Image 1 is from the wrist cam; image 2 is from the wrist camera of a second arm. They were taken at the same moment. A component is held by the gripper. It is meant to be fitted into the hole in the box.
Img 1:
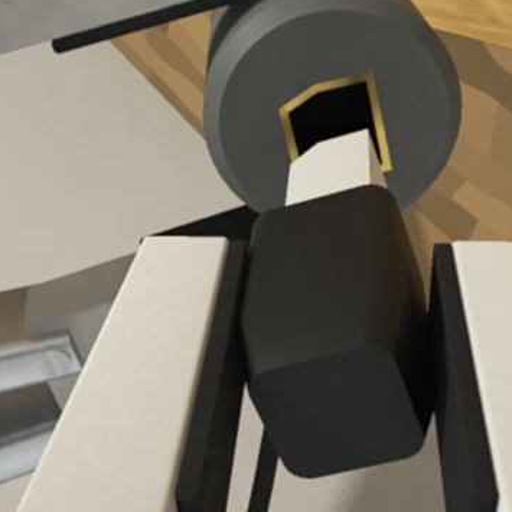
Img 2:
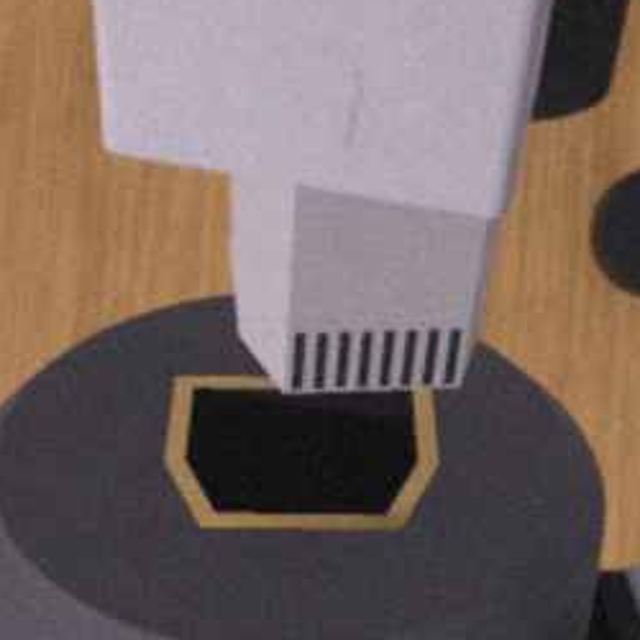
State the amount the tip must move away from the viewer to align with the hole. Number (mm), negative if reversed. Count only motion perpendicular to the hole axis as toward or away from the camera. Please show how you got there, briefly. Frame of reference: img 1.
Img 1: tip at (341, 180), hole at (334, 132)
Img 2: tip at (357, 321), hole at (301, 448)
Let g be the gap along the axis, d the offset away from img 1's camera, and s the offset to the right in img 1
s ≈ -0.8 mm
In img 1 it looks 6.0 mm out along the axis: 0.4 g + 0.92 d + 0.01 s = 6.0
In img 2 it looks 6.4 mm out along the axis: 0.79 g + 0.02 d + 0.62 s = 6.4
Solving: g = 8.7 mm, d = 2.8 mm
So: -2.8

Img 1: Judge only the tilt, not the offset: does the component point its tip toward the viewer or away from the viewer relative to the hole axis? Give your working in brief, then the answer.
If it were straight, the component would be seen about 27° from end-on
It's seen about 30° from end-on
Its tail end leans 30 - 27 = 3° away from the viewer, so its tip points toward the viewer
So: toward

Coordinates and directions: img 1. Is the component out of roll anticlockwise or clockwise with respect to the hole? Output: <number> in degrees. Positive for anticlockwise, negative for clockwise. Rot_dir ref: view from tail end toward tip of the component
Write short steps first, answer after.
Across its tip, its midline runs from (301, 191) to (381, 169)
Matched to the hole, that would run from (300, 187) to (382, 173)
So it's rolled about 7° anticlockwise
So: 7

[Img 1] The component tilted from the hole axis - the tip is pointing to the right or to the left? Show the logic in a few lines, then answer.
Tip at (341, 180)
30 mm back along its center line: (338, 337)
If it were straight, that would be at (376, 318)
The difference has a component of 42.0 px to the left
At about 10.5 px/mm, that's 42.0 / 10.5 = 4.0 mm
Its tail end leans asin(4.0 / 30) = 8° that way, so its tip points to the right
So: right
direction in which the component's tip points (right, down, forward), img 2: [-0.04, 0.72, 0.70]
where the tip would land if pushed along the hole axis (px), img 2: (353, 457)
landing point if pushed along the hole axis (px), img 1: (334, 152)

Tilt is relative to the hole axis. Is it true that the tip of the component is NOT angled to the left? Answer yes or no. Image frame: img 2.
no

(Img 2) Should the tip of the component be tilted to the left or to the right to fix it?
The tip should be tilted to the right.

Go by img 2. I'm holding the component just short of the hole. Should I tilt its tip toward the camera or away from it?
Toward the camera.

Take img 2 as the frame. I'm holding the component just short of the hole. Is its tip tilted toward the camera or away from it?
Away from the camera.

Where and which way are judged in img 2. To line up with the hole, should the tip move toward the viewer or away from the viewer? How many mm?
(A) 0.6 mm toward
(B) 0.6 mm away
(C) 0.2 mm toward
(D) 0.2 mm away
B

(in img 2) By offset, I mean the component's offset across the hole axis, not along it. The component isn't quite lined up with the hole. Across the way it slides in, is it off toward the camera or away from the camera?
toward
